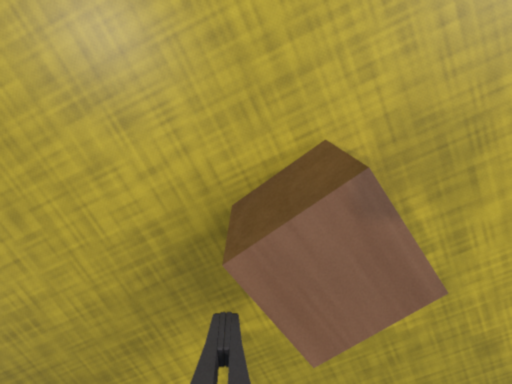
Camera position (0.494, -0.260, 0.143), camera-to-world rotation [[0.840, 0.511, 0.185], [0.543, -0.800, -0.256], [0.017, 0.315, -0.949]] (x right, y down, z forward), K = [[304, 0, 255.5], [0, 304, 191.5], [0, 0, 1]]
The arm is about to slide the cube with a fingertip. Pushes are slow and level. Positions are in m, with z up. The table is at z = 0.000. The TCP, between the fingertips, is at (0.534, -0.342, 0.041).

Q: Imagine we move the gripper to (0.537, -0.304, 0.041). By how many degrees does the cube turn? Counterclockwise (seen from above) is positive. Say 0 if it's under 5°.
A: -18
